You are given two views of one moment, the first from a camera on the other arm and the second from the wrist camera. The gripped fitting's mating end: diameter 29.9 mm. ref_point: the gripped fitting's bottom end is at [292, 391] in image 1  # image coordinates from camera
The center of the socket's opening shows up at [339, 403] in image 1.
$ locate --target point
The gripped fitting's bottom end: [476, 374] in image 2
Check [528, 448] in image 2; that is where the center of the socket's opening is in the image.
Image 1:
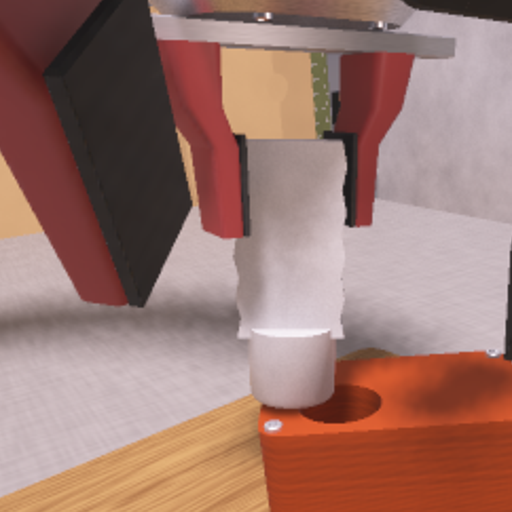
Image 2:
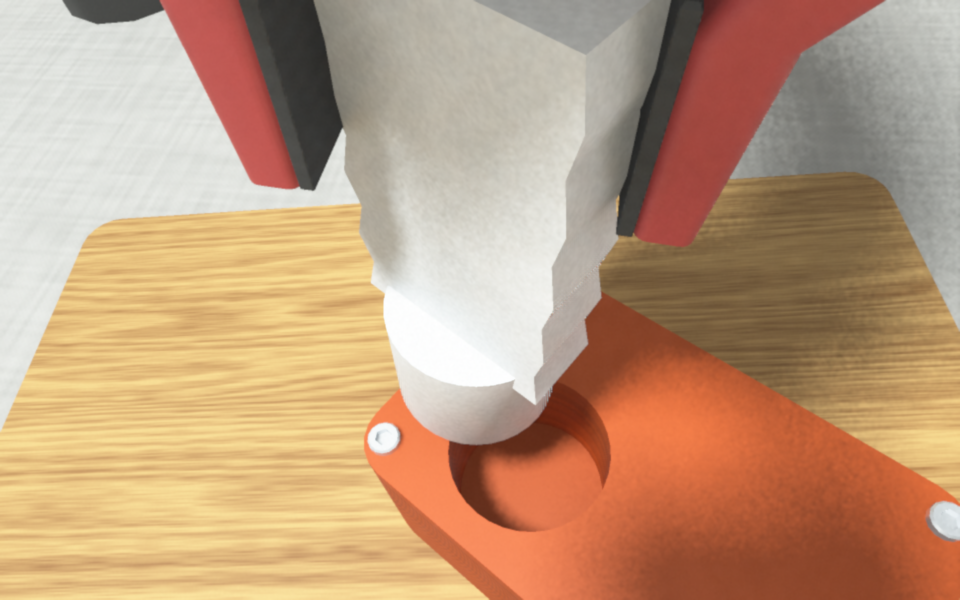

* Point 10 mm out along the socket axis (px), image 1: [337, 377]
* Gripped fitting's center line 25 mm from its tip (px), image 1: [291, 324]
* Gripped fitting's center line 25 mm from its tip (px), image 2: [476, 304]
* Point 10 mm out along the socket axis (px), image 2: [527, 427]
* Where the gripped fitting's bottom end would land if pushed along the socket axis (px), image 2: [477, 382]
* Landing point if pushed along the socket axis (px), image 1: [293, 400]
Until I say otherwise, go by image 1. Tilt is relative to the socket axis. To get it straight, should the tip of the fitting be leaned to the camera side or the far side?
Lean it 2° to the far side.
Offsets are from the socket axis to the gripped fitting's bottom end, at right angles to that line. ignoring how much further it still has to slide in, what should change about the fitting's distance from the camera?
make it closer
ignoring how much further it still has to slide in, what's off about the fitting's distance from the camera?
it's too far
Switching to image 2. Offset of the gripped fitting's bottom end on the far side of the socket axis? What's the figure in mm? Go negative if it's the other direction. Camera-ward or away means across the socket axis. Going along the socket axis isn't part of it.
15.1
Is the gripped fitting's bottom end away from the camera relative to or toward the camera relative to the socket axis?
Away
